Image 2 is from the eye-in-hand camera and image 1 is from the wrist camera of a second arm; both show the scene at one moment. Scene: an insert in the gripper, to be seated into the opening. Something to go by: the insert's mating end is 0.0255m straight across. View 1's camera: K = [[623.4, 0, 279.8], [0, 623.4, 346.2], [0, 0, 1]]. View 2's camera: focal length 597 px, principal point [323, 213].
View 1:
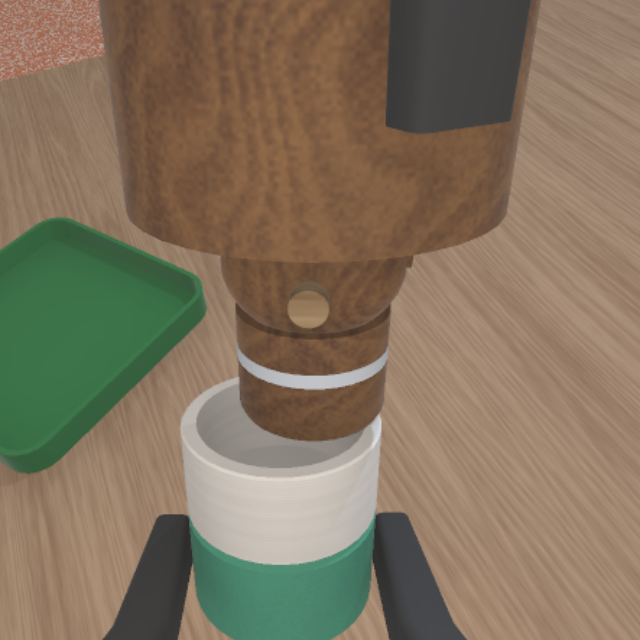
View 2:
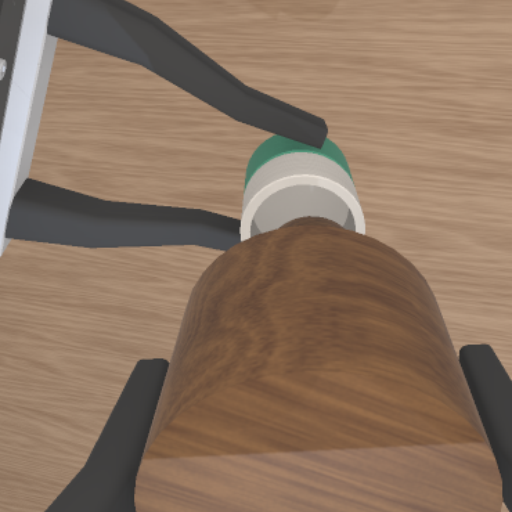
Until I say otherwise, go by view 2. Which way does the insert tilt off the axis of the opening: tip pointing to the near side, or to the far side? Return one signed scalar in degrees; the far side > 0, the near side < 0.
1
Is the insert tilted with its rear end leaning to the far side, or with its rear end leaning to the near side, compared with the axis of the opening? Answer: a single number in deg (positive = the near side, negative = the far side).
1
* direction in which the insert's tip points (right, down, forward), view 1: [0.01, 0.88, 0.47]
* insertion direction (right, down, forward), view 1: [0.01, 0.90, 0.43]
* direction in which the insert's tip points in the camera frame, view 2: [-0.04, -0.43, 0.90]
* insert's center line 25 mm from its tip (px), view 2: [313, 306]
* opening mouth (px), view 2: [303, 232]
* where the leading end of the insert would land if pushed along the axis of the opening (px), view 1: [311, 403]
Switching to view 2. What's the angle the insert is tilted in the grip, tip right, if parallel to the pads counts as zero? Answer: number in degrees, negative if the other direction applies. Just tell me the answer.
0
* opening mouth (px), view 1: [280, 416]
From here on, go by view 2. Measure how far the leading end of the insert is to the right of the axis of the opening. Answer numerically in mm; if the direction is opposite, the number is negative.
1.5
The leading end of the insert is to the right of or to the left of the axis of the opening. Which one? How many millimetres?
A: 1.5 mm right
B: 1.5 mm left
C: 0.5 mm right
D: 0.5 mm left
A
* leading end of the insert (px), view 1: [311, 400]
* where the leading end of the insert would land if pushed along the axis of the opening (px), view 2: [310, 253]
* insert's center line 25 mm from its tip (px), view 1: [313, 268]
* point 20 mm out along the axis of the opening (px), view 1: [279, 309]
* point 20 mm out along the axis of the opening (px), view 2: [307, 271]
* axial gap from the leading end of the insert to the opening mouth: 0.6 mm
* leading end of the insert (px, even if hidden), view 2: [311, 255]
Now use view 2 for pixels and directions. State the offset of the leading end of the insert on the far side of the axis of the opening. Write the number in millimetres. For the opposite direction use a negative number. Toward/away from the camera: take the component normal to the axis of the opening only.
6.9
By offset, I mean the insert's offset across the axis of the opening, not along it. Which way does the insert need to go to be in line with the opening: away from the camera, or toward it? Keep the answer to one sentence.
It needs to go toward the camera.
